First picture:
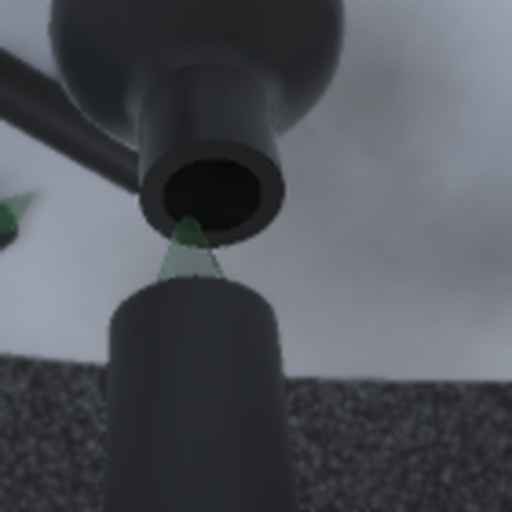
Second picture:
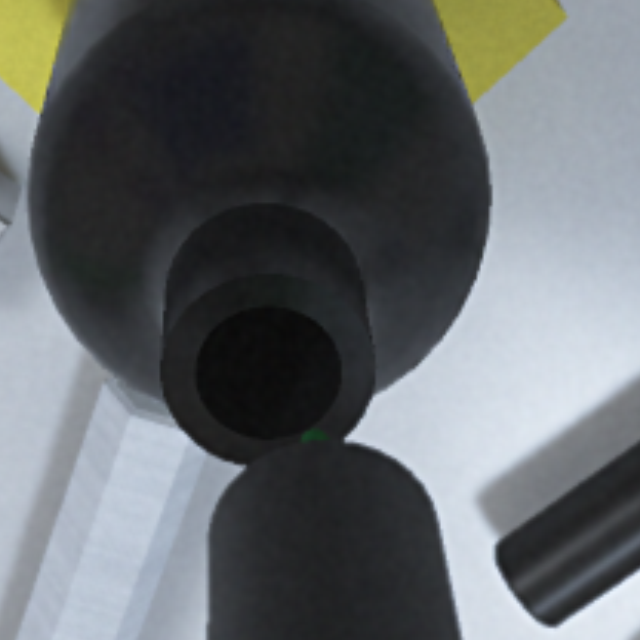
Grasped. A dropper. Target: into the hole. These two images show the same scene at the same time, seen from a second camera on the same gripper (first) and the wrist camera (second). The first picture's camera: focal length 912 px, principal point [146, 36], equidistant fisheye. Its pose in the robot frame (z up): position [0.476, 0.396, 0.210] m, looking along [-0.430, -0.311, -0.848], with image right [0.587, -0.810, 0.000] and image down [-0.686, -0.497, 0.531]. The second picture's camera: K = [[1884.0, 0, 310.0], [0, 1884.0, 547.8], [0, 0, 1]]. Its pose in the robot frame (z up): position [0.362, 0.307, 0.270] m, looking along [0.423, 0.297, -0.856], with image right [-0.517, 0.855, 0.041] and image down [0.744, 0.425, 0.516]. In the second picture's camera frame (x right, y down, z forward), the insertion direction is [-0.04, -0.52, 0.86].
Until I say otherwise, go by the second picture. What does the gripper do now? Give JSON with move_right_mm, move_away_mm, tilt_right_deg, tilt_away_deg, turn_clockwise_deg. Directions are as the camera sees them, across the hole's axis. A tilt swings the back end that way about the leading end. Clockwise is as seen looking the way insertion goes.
{"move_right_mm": -3.4, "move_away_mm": -2.6, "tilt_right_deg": 0, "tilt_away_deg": 0, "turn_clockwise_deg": 0}
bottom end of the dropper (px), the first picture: [187, 224]
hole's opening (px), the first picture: [212, 196]
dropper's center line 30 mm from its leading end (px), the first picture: [198, 447]
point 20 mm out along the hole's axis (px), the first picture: [222, 321]
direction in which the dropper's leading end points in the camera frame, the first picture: [0.00, -0.53, 0.85]
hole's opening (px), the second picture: [268, 374]
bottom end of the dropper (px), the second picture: [314, 440]
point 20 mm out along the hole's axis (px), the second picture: [274, 491]
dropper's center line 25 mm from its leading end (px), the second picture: [330, 608]
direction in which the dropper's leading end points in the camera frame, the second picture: [-0.04, -0.52, 0.86]
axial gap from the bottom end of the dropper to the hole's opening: 8 mm
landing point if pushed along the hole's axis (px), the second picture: [310, 398]
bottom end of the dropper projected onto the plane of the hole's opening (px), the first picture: [185, 180]
